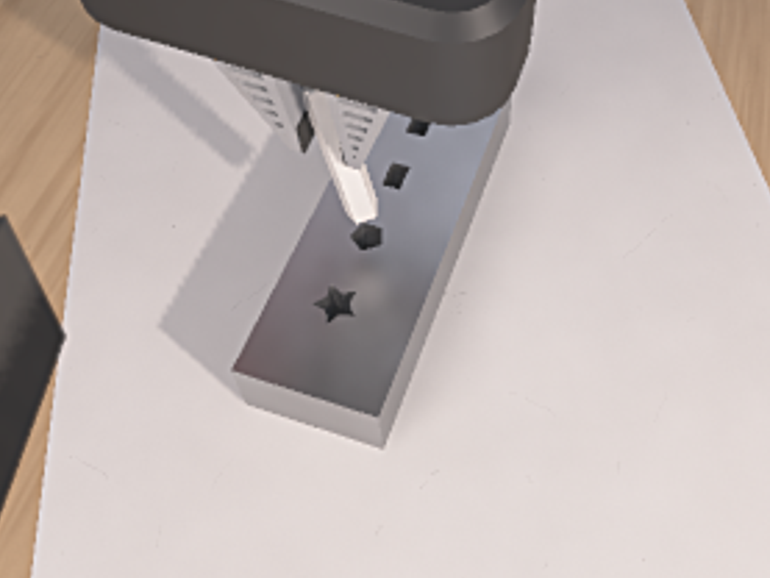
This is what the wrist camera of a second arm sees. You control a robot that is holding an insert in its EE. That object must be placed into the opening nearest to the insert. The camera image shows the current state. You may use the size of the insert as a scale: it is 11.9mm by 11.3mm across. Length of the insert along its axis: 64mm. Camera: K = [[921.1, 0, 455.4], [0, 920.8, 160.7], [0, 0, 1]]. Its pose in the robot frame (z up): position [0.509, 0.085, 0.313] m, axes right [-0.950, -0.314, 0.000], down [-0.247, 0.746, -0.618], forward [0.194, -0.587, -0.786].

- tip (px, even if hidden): [363, 211]
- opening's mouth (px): [367, 236]
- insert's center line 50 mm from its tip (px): [327, 112]
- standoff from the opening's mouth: 17.3 mm
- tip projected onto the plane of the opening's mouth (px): [366, 238]
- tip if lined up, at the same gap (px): [363, 209]
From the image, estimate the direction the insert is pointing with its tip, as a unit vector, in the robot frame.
[-0.16, 0.01, -0.99]
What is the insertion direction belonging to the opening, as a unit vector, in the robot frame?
[0.00, 0.00, -1.00]
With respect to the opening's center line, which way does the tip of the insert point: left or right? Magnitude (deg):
right, 8 degrees
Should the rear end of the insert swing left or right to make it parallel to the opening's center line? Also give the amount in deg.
right, 8 degrees
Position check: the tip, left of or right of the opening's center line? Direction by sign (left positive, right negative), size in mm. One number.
0.4
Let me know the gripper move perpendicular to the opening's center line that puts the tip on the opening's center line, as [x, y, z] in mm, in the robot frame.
[0.0, -0.8, 0.0]
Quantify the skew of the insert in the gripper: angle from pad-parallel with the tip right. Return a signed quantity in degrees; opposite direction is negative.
13
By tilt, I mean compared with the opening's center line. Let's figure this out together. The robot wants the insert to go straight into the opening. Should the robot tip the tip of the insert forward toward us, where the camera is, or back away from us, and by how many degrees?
Back away from us, 5 degrees.
